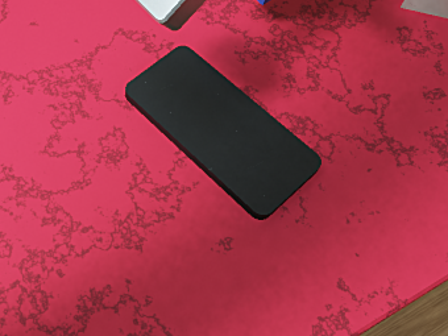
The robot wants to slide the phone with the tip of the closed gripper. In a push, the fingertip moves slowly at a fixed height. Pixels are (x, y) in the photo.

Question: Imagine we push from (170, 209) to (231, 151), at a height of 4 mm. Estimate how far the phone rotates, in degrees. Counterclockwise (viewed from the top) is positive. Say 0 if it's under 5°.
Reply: 17
